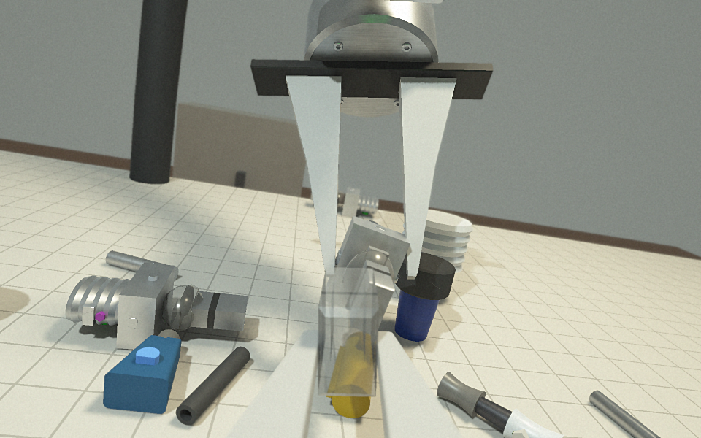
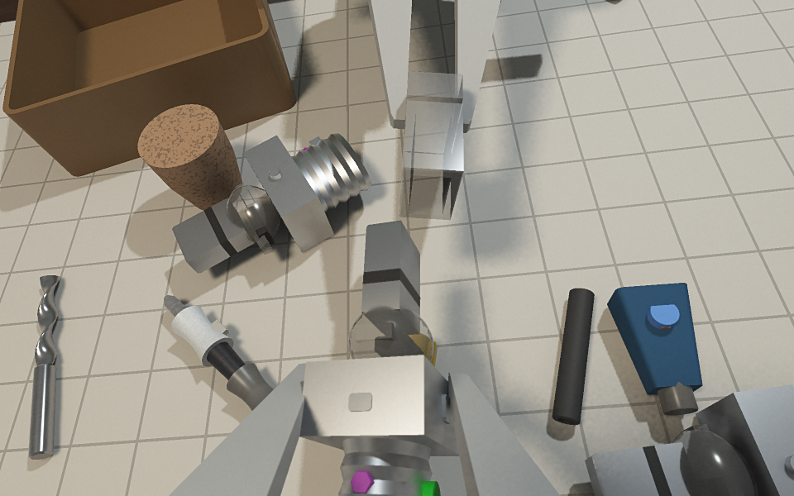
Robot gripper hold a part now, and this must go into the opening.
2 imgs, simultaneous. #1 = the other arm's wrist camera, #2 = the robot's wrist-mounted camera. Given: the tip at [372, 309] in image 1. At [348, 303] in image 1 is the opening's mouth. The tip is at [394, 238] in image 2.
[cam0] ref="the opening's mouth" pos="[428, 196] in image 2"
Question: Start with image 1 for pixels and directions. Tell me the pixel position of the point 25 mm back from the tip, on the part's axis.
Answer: [368, 283]
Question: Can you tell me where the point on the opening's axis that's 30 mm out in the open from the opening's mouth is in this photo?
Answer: [349, 273]
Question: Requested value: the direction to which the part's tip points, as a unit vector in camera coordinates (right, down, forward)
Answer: [0.01, 0.23, -0.97]
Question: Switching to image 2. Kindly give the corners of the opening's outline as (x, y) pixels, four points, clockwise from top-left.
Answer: [413, 175], [451, 177], [442, 215], [408, 213]
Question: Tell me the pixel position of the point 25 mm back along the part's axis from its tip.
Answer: [392, 328]
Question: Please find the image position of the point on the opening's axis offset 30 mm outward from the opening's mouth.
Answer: [425, 303]
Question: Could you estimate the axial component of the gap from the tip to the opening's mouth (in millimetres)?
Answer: 10.0 mm
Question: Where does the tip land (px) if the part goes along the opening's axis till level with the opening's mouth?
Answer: [396, 206]
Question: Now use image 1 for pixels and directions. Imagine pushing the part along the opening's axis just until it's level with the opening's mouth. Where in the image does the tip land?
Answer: [374, 321]
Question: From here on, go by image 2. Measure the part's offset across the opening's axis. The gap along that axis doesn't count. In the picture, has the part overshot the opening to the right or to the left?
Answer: It has overshot to the left.
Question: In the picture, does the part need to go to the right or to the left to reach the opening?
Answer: It needs to go to the right.
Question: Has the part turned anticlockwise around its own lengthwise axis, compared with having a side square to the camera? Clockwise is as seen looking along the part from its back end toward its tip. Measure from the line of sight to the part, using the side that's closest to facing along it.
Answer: yes
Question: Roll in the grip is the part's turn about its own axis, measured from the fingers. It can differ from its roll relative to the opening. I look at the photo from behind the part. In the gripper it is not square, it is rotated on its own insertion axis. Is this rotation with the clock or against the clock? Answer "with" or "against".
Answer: against
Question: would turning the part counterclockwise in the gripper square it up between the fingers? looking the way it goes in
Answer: no
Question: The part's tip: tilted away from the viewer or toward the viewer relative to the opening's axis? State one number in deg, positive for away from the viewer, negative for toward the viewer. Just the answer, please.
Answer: 1
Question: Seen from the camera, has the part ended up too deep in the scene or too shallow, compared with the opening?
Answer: Too deep
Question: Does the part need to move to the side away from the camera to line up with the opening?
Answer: No
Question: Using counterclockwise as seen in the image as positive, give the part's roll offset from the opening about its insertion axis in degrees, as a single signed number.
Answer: 19
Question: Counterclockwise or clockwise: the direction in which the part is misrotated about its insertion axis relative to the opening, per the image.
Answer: counterclockwise
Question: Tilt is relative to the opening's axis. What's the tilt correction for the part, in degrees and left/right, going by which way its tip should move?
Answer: 2° right
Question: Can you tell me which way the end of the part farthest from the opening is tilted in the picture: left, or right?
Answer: Right
